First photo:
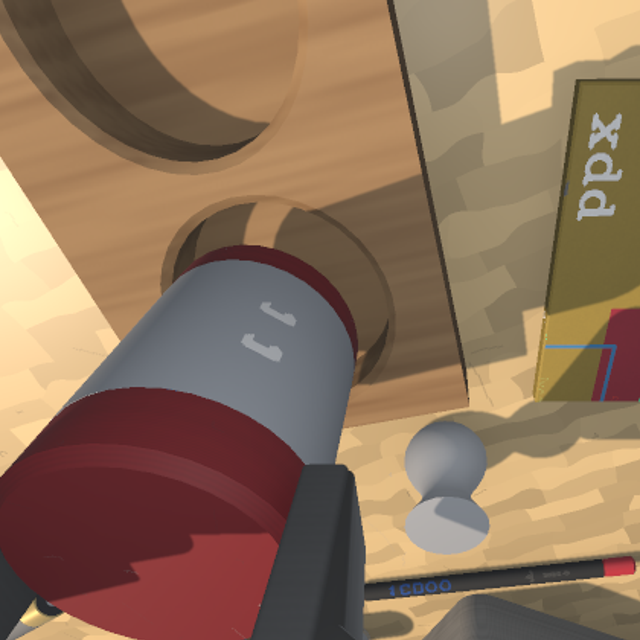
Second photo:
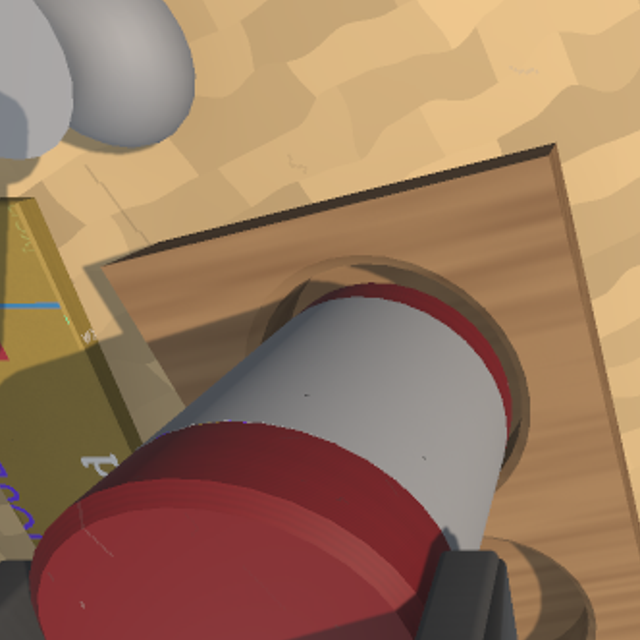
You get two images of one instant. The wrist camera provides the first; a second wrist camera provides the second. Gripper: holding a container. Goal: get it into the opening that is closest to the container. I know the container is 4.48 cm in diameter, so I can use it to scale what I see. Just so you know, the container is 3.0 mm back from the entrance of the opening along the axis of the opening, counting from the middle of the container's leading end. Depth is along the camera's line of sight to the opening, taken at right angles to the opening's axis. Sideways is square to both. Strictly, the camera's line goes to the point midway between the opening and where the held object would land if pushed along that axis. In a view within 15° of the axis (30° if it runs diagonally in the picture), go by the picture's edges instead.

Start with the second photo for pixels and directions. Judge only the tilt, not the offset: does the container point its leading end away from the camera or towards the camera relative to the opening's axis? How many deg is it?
0°
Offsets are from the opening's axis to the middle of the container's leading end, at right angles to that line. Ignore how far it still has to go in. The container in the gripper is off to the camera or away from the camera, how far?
To the camera, 3.9 mm.
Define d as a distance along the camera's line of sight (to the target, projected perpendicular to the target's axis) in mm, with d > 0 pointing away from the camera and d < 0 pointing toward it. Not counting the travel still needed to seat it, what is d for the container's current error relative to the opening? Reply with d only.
-3.9
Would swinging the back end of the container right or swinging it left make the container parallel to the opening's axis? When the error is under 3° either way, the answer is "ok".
ok
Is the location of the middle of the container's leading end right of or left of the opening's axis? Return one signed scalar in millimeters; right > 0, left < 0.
0.9
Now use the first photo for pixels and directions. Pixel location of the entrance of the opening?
x=280, y=318
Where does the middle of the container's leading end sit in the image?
x=267, y=334
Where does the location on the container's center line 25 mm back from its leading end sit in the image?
x=240, y=390
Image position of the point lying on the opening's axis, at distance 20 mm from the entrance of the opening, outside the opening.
x=261, y=360
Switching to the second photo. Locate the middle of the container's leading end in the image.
x=399, y=397
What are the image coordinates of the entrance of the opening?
x=390, y=403
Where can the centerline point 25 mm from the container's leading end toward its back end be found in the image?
x=362, y=458
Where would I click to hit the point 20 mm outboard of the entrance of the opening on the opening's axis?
x=361, y=450
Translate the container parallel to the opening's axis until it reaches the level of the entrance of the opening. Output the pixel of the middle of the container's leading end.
x=403, y=391
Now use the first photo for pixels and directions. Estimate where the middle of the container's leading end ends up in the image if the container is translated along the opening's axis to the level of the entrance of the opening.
x=270, y=328
